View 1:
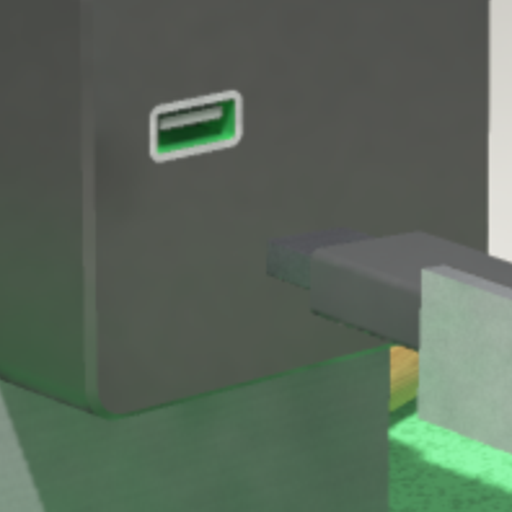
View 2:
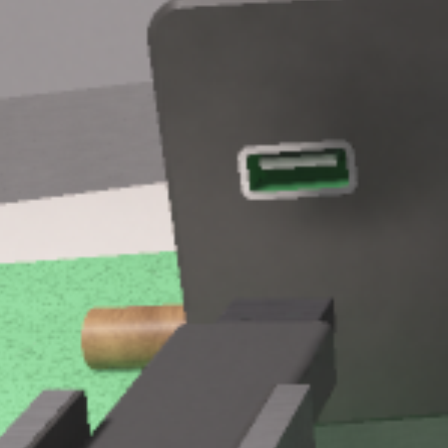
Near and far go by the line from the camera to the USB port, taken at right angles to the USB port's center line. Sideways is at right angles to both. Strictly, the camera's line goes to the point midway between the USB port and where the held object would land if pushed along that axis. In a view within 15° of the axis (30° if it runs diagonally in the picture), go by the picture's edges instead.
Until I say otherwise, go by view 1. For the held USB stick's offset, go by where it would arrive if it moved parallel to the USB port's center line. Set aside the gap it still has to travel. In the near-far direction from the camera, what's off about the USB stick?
It's too far from the camera.
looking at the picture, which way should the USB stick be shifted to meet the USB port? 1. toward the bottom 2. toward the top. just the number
2
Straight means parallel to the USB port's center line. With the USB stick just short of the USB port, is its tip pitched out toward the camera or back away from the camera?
Back away from the camera
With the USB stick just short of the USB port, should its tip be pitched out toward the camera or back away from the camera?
Out toward the camera
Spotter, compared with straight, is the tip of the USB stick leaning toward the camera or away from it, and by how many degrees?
Away from the camera, 3°
